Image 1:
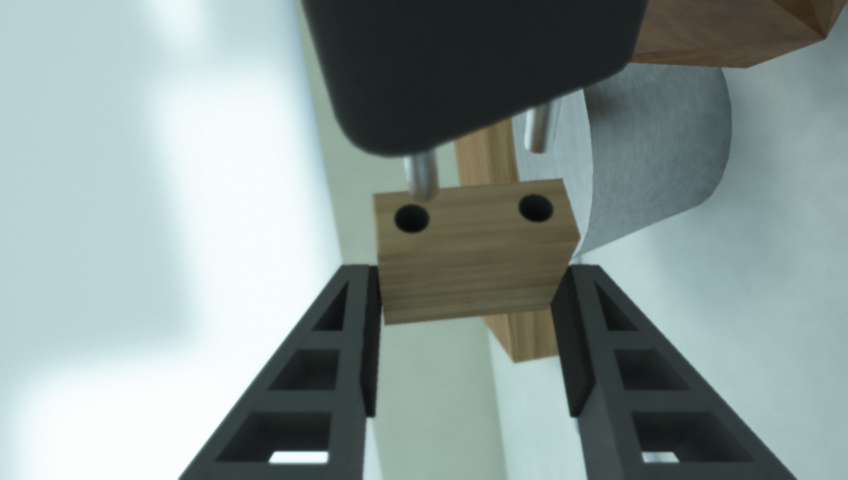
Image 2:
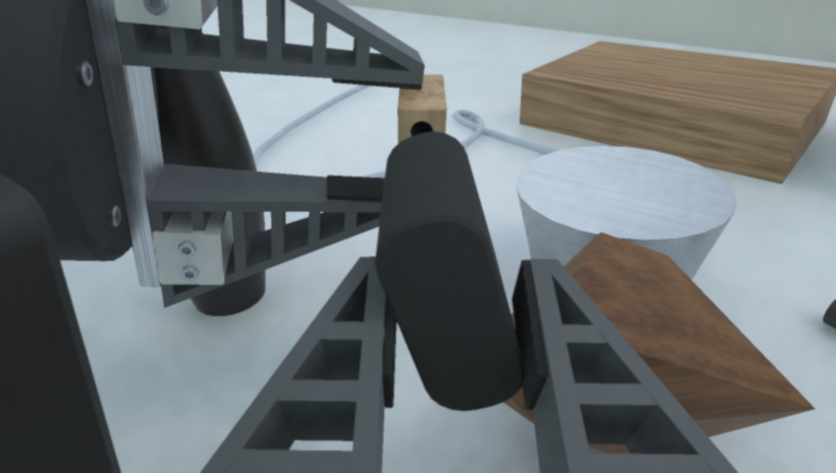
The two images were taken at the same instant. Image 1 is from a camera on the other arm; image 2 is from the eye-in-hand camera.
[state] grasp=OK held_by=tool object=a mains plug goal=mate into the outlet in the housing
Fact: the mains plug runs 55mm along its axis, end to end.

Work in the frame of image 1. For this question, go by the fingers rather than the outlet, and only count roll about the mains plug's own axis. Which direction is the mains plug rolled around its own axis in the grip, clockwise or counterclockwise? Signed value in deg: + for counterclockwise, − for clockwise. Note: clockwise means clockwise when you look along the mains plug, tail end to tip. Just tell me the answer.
18

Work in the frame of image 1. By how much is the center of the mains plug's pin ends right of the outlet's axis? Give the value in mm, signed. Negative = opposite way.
0.2

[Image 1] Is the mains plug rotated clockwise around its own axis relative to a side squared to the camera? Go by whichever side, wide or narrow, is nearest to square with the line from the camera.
No

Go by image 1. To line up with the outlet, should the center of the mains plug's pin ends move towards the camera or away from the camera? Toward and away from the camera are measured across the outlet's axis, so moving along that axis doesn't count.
Towards

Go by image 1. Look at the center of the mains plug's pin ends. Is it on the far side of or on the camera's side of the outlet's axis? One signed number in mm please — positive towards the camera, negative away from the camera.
-4.8

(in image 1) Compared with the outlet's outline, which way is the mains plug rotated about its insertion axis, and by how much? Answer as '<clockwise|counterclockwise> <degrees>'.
counterclockwise 18

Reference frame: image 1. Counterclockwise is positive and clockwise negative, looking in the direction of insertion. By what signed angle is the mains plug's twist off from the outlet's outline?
+18°
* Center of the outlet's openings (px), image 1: (474, 213)
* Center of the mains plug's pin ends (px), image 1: (482, 168)
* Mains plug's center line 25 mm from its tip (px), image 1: (485, 20)
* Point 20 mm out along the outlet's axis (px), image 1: (489, 116)
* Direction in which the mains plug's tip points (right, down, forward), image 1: [0.08, 0.53, 0.84]
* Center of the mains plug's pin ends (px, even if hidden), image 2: (439, 183)
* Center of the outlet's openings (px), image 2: (420, 168)
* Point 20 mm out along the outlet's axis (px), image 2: (421, 210)
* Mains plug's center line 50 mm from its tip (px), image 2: (453, 307)
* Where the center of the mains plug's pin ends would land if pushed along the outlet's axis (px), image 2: (439, 174)
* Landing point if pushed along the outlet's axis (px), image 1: (479, 189)

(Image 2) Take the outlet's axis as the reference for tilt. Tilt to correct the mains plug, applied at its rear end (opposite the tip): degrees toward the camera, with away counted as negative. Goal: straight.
-5°

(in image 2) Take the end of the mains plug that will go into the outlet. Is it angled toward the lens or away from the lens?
Away from the lens
